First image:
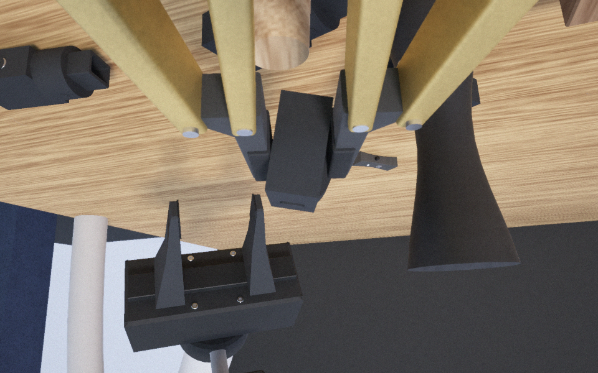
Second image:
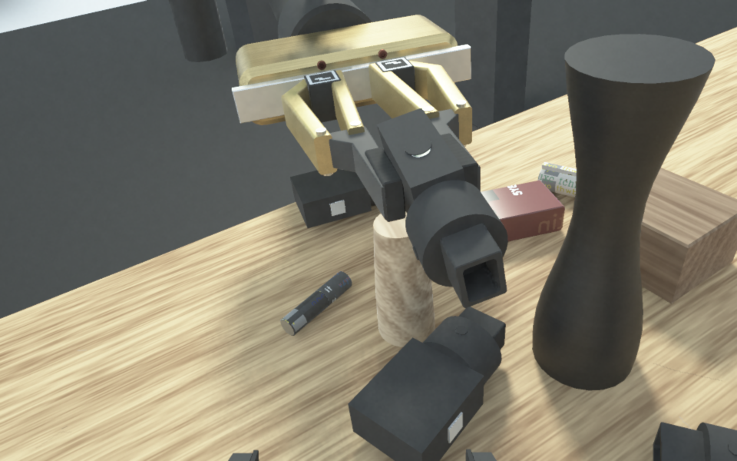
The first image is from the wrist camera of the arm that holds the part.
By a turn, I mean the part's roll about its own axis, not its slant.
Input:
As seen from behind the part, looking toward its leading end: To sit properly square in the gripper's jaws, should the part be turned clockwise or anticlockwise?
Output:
anticlockwise
